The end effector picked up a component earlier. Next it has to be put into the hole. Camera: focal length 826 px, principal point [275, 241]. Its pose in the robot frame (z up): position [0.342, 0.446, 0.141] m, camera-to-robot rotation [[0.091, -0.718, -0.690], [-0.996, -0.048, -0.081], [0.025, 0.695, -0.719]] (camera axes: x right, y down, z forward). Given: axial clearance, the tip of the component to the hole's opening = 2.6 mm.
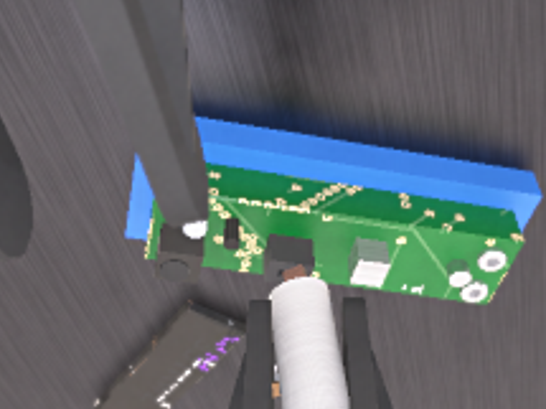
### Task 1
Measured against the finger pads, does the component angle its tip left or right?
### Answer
left
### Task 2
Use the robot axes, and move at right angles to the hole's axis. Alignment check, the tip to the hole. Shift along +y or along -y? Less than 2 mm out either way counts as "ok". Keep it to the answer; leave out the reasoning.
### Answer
ok
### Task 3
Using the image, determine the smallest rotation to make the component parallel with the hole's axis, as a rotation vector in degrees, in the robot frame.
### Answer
[-4, 0, 0]
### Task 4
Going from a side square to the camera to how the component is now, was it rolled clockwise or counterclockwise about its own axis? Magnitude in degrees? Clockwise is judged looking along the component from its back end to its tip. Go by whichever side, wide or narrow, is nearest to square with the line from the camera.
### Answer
Can't tell exactly from this view: probably between 5° counterclockwise and 46° counterclockwise. I'd look again from closer, or from another side.
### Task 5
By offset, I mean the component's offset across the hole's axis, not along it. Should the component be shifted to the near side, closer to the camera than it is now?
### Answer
No
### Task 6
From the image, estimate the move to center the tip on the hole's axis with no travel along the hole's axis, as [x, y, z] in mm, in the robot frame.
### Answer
[-3.9, 0.5, 0.0]
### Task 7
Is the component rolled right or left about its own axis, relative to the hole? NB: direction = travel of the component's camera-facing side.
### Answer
left
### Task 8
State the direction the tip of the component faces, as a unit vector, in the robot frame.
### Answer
[0.01, 0.08, -1.00]
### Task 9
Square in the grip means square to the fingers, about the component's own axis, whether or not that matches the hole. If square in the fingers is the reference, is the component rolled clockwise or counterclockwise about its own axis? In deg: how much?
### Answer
Can't tell exactly from this view: probably between 12° counterclockwise and 52° counterclockwise. A closer look or another angle would help.
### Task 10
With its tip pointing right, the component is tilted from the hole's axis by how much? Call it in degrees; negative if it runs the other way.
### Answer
-4
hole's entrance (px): [289, 274]
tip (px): [294, 269]
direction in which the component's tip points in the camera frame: [-0.10, -0.70, 0.71]
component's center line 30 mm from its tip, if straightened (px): [301, 398]
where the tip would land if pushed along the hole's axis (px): [293, 260]
